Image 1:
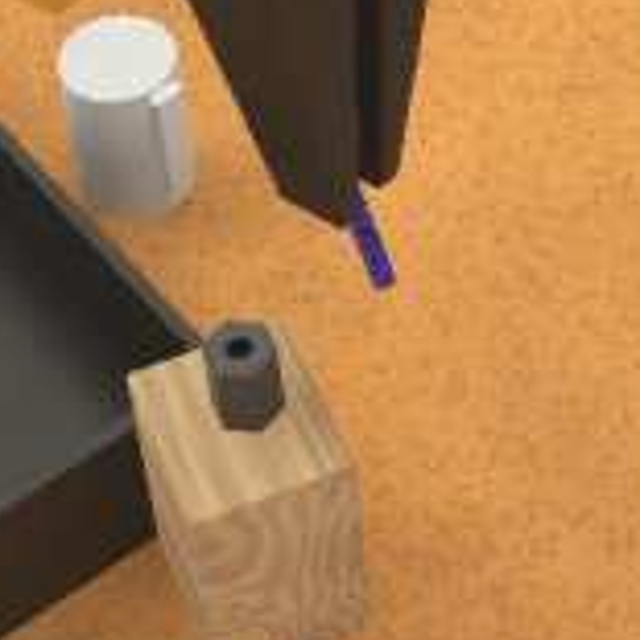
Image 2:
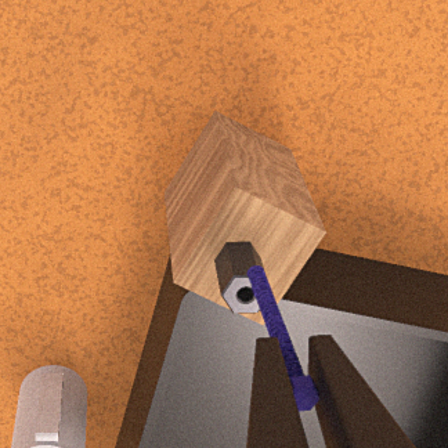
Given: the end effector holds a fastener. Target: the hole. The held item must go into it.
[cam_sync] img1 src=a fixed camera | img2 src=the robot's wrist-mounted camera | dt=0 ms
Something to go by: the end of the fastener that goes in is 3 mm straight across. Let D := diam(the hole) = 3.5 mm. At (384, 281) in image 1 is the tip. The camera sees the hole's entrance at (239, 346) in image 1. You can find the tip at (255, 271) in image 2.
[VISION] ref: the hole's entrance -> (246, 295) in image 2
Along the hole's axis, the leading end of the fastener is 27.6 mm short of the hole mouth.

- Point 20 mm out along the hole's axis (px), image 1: (224, 248)
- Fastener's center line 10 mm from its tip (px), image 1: (363, 228)
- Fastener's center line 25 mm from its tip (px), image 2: (302, 397)
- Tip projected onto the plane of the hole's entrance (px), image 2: (234, 189)
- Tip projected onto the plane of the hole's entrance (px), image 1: (396, 418)

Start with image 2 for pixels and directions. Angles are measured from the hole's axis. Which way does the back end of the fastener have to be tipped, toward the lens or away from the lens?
Toward the lens

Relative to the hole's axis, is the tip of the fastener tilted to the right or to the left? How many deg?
Left, 5°

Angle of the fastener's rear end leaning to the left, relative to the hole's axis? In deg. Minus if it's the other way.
-5

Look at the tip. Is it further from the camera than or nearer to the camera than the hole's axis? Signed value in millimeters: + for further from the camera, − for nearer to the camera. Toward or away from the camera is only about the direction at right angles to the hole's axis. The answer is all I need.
-23.9

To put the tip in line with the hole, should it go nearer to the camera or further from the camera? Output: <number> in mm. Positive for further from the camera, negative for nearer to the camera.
23.9
